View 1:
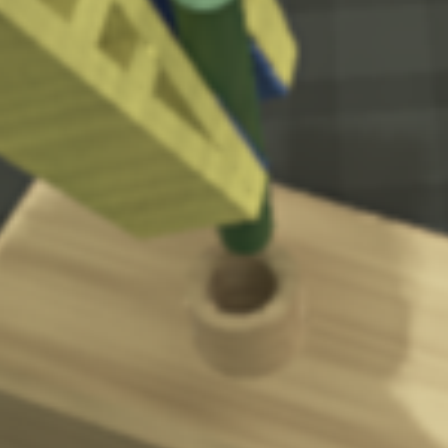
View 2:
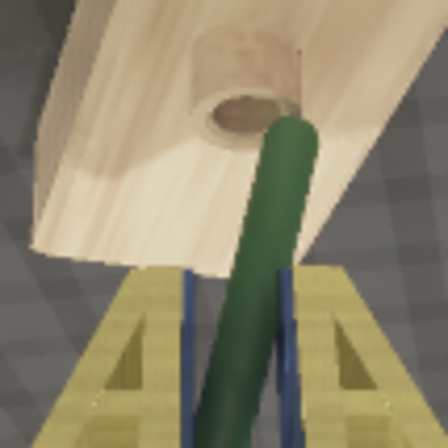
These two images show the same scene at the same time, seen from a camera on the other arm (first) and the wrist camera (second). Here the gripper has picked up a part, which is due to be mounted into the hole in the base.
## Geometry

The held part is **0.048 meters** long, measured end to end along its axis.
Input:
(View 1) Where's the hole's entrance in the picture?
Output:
[242, 282]
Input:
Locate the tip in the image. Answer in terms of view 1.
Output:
[247, 239]
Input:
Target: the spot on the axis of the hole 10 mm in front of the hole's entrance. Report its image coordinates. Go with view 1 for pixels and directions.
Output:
[231, 216]
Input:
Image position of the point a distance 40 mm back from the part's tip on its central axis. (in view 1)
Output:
[212, 28]
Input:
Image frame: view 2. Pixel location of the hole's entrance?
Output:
[246, 120]
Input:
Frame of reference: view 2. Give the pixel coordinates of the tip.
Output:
[296, 120]
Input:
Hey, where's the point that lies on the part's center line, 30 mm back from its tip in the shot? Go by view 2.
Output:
[231, 395]
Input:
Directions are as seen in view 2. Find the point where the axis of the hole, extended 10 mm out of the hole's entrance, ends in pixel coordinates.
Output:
[247, 206]
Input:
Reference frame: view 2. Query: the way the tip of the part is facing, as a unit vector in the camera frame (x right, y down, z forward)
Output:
[0.22, -0.90, 0.37]
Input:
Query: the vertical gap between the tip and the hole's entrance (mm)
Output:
0 mm
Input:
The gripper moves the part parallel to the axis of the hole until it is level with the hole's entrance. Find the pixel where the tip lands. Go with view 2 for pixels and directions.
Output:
[296, 117]
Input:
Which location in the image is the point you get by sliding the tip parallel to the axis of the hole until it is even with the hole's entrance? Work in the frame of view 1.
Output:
[247, 240]
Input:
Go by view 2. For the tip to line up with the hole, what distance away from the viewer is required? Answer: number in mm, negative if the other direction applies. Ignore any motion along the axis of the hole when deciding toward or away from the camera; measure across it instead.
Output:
0
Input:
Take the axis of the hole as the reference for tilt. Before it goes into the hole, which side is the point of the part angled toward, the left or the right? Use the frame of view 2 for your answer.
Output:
It's angled toward the right.
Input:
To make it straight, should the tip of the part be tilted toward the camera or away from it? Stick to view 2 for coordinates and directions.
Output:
The tip should be tilted 3° away from the camera.
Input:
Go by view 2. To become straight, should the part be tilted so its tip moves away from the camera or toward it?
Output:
It should be tilted so its tip moves away from the camera.
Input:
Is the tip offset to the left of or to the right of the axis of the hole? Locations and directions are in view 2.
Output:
right
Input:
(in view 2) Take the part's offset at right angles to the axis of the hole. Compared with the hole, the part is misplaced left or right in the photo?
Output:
Right
